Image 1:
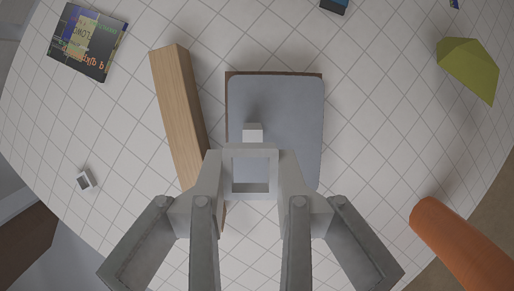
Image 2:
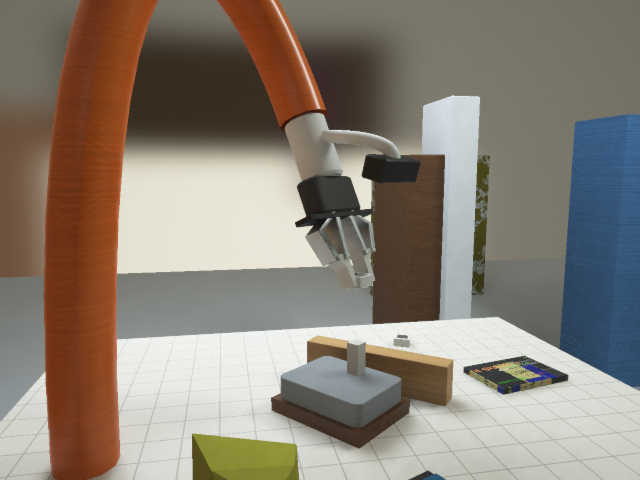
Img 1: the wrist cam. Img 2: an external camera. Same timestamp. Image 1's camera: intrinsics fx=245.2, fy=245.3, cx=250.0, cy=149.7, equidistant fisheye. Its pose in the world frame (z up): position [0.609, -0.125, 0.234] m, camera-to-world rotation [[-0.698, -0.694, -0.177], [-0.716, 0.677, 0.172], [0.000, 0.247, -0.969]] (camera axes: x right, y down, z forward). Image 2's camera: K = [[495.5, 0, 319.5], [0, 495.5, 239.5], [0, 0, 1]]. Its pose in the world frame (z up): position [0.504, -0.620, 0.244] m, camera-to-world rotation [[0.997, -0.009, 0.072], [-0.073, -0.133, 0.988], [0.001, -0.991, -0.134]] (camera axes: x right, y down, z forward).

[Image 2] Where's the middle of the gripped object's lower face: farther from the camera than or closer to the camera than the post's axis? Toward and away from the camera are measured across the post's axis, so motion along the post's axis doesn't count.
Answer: farther
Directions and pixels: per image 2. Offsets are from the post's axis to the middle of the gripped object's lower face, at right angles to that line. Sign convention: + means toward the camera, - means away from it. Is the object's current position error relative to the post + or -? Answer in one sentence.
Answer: The error is -.
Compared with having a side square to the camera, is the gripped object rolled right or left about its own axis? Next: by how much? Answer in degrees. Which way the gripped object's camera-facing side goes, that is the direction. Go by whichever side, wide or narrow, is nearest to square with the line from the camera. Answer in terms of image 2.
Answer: left, 36°
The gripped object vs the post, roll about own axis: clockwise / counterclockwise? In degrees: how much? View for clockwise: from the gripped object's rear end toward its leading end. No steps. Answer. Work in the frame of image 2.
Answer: 0°
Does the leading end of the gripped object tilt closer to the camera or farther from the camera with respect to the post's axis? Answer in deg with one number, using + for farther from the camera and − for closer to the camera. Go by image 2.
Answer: 0
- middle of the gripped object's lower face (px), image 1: x=250, y=166
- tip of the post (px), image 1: x=252, y=139
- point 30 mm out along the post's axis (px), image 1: x=253, y=149
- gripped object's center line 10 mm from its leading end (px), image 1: x=250, y=173
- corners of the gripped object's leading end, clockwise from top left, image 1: x=224, y=142, x=276, y=142, x=274, y=189, x=226, y=189
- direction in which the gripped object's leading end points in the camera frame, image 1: [0.00, -0.25, 0.97]
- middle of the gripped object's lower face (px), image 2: x=357, y=285
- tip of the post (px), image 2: x=356, y=342
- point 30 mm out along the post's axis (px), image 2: x=356, y=315
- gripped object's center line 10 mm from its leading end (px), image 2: x=358, y=276
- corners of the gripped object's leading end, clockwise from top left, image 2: x=342, y=285, x=355, y=282, x=373, y=285, x=360, y=289
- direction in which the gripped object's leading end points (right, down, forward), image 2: [0.00, 0.99, 0.13]
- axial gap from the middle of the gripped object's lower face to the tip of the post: 63 mm
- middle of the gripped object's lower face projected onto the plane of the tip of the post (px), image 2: x=357, y=341
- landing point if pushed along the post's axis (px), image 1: x=250, y=139
